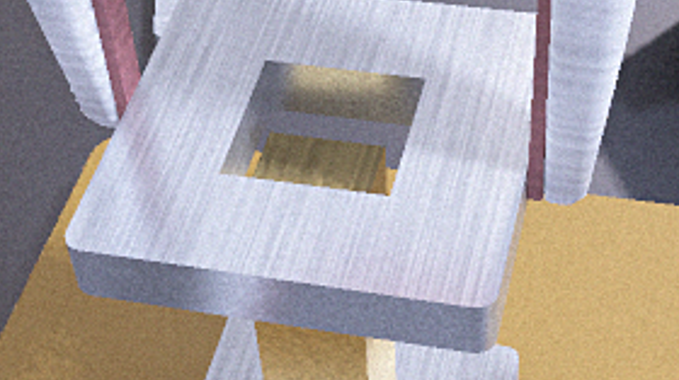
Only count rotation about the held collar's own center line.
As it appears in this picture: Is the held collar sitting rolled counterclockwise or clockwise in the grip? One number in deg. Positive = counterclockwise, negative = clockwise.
3.2

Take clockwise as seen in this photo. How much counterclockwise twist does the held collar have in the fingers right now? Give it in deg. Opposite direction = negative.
3.2

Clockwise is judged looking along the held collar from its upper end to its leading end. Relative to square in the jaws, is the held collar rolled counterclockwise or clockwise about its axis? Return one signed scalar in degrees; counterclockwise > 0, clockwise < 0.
3.2

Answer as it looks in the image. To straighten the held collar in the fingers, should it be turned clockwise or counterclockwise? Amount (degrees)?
Clockwise, 3.2°
